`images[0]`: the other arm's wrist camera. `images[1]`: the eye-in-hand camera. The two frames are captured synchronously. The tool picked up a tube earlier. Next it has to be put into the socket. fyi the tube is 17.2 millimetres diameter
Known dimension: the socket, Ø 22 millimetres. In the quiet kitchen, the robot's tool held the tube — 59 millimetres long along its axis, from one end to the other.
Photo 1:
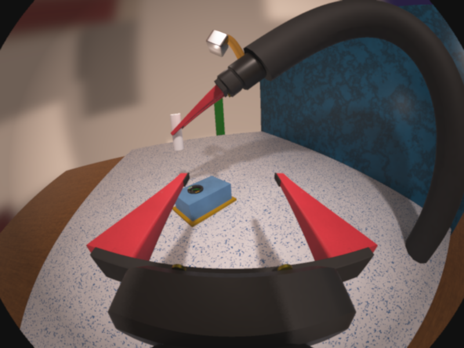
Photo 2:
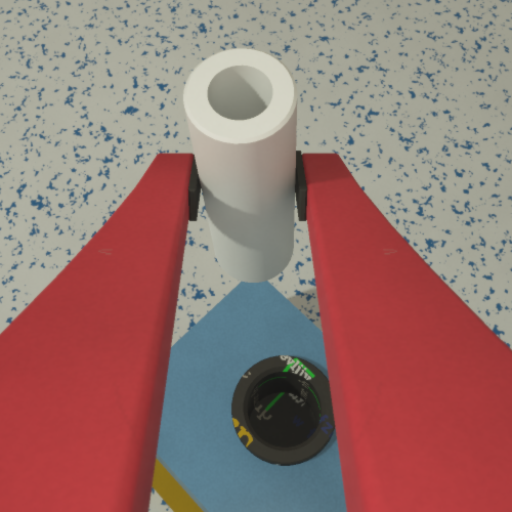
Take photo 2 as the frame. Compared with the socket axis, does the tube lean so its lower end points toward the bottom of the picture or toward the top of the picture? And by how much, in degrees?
up, 2°
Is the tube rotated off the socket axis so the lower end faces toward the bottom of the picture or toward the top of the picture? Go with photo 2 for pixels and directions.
up
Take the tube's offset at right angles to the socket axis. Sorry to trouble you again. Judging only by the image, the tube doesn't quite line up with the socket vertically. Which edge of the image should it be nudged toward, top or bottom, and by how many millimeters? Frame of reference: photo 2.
Bottom, 16 mm
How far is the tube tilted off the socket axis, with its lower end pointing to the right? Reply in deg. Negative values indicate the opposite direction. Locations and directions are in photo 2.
1
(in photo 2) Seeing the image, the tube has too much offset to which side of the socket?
The left
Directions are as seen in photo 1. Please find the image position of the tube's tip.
(178,148)
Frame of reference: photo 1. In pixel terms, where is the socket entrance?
(195,188)
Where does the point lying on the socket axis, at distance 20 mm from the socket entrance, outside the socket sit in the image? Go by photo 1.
(193,179)
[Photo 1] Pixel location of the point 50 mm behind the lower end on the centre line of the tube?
(175,119)
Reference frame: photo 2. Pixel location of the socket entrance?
(284,407)
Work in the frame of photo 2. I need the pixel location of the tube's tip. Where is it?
(253,244)
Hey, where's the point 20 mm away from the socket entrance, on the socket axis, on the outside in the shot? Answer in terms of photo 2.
(286,390)
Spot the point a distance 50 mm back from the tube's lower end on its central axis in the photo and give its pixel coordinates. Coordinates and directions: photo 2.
(243,124)
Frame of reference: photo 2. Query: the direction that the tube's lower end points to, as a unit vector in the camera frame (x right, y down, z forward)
[0.04, 0.48, 0.88]
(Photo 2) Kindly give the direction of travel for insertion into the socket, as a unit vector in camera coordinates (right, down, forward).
[0.02, 0.51, 0.86]
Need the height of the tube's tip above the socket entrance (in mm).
82 mm
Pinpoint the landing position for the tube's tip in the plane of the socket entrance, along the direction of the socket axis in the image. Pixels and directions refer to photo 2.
(256,354)
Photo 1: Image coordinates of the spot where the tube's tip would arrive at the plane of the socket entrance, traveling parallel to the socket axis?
(186,190)
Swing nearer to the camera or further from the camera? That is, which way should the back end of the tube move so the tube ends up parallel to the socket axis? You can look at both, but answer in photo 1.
further
